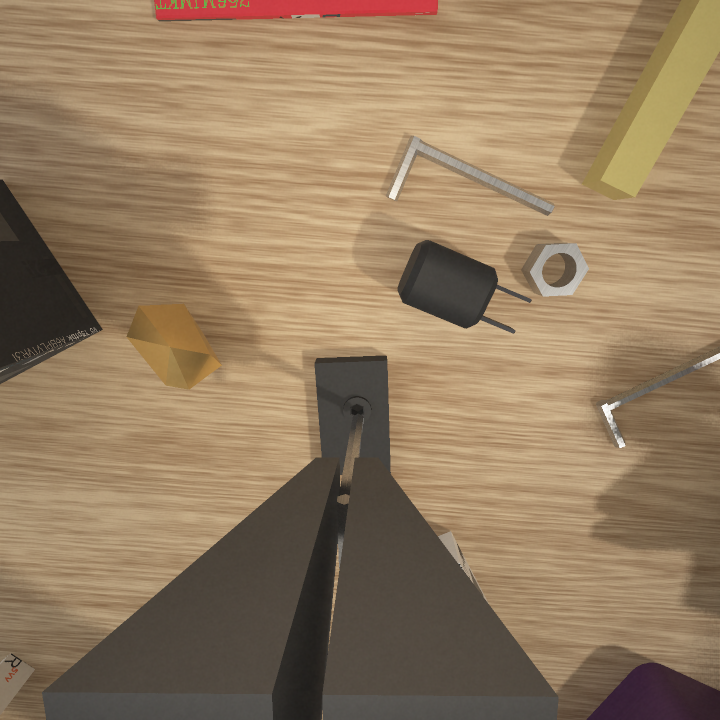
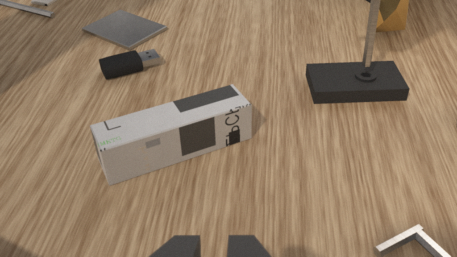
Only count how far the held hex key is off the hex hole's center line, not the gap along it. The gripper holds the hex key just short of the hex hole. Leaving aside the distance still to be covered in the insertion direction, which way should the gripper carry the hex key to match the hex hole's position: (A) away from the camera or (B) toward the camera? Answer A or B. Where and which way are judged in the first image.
B
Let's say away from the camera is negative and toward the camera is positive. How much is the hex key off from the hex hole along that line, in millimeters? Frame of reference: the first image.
-1 mm
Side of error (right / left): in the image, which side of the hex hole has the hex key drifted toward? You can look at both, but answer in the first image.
Right
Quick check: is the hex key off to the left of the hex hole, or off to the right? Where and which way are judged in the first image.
It's off to the right.
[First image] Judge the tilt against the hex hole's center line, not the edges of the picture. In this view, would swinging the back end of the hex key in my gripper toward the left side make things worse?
Yes
